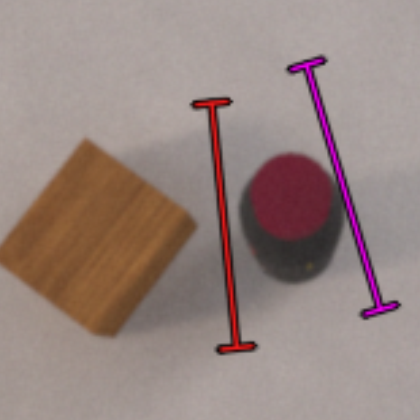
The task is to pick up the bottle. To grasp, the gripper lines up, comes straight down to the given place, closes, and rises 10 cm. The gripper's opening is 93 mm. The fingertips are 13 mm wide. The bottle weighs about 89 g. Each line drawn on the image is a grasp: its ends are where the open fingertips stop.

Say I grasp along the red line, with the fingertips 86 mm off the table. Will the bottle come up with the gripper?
No.
